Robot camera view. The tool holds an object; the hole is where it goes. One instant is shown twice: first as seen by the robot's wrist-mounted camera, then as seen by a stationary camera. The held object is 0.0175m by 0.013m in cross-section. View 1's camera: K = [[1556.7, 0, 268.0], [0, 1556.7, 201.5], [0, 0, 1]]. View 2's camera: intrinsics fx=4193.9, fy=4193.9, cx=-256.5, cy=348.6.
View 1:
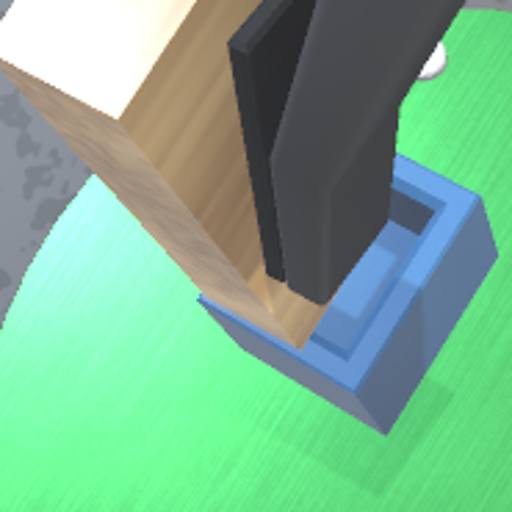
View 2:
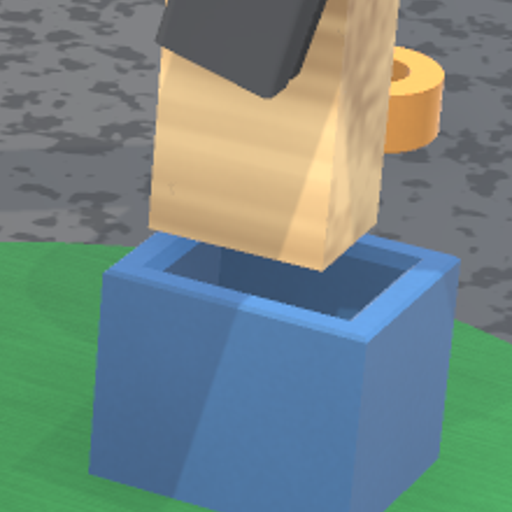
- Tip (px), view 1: (293, 257)
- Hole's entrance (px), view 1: (336, 247)
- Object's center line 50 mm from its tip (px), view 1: (163, 63)
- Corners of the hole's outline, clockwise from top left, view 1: (328, 151), (434, 207), (344, 348), (239, 287)
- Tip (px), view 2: (262, 226)
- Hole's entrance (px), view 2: (283, 262)
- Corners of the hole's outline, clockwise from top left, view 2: (158, 264), (224, 213), (407, 260), (345, 314)
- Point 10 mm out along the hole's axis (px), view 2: (292, 163)
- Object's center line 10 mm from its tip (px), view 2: (271, 127)
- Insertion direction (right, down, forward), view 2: [-0.03, 0.90, 0.43]
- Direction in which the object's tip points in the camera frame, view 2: [-0.03, 0.90, 0.43]
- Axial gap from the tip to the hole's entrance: 1.6 mm
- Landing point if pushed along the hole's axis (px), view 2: (261, 242)
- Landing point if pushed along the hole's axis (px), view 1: (296, 261)

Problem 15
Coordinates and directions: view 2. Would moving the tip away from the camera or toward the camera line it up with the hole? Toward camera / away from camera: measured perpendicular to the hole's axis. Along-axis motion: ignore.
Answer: Toward

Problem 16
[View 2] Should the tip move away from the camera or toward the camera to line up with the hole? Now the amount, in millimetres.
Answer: Toward, 4.2 mm

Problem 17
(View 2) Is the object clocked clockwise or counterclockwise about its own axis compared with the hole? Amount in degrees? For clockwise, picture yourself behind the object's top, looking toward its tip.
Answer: Counterclockwise, 1°

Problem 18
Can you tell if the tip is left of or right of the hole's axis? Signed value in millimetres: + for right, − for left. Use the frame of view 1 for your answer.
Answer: -4.6

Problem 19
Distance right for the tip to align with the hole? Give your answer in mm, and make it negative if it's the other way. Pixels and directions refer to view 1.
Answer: 4.6
